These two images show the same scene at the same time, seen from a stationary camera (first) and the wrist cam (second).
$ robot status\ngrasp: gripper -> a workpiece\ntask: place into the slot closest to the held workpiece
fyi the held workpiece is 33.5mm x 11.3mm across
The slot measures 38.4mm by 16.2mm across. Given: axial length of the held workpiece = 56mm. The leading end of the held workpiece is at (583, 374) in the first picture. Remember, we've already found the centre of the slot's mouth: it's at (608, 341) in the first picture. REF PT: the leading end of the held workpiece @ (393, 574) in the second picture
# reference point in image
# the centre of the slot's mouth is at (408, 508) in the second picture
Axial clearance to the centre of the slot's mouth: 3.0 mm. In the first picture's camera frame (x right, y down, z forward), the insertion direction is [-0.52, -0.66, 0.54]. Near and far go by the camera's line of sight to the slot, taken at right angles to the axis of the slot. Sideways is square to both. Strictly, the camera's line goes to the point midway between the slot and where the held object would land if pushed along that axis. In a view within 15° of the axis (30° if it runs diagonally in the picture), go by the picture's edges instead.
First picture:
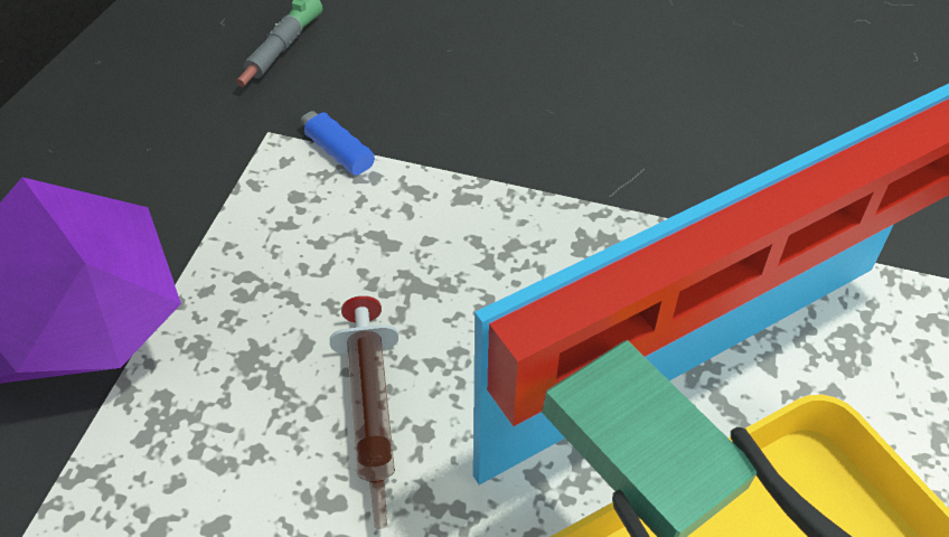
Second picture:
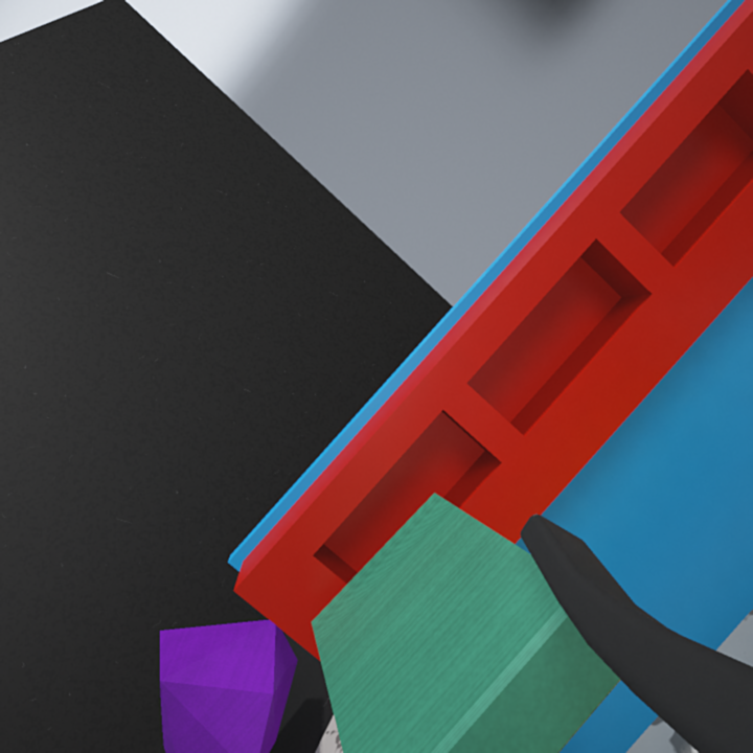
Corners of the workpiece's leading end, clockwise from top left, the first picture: (546, 390), (623, 341), (617, 359), (542, 407)
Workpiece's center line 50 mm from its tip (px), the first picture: (699, 493)
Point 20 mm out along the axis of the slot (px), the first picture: (648, 388)
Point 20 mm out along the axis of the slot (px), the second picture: (426, 542)
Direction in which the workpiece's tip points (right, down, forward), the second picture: [-0.20, 0.00, 0.98]
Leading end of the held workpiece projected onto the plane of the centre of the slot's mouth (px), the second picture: (391, 568)
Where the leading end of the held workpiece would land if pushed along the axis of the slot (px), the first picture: (577, 367)
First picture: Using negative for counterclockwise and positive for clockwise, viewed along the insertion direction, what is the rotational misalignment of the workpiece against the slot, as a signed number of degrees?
+4°
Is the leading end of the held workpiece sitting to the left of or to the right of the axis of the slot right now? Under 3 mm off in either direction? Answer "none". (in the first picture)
Left
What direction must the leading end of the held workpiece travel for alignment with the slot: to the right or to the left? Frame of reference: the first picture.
Right
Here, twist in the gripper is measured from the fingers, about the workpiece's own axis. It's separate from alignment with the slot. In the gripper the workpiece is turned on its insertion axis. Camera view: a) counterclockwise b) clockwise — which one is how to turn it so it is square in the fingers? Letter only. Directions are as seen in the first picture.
a
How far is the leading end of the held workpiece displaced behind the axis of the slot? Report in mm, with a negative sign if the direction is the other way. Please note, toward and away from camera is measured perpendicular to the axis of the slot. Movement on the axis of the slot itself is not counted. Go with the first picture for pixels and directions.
0.2
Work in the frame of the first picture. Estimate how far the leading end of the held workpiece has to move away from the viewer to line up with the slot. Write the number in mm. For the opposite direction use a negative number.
-0.2
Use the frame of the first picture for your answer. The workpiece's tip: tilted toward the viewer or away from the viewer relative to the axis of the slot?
Toward
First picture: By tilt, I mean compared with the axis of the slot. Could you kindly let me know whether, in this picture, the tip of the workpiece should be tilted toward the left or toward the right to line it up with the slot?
The tip should be tilted toward the right.
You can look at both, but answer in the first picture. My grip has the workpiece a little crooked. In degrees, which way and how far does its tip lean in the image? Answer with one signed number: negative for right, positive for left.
5°
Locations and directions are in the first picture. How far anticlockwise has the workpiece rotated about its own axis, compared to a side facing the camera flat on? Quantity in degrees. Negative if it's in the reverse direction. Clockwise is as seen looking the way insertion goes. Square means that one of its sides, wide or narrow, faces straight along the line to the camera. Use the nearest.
-31
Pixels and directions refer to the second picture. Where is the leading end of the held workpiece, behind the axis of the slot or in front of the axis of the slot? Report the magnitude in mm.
Behind, 9.9 mm
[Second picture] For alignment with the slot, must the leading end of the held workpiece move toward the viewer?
Yes
